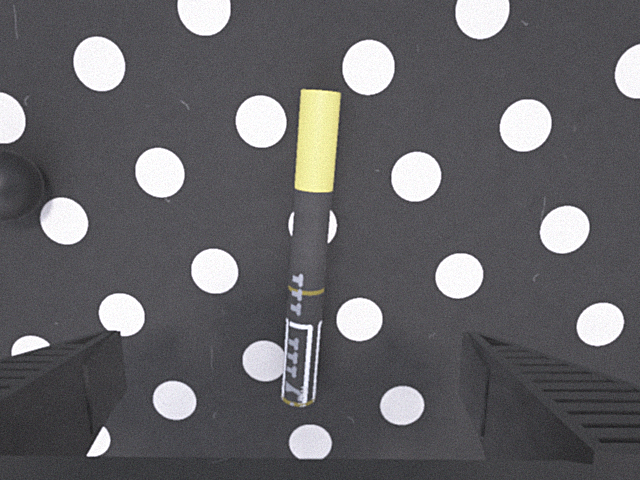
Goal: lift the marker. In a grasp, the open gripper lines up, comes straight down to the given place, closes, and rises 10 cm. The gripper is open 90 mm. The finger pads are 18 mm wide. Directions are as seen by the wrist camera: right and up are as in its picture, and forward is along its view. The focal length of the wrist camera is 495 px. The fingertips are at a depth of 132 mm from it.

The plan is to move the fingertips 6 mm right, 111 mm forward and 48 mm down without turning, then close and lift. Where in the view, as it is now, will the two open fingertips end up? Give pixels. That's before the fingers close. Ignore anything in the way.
(224, 403) and (407, 404)

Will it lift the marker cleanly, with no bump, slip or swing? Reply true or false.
true
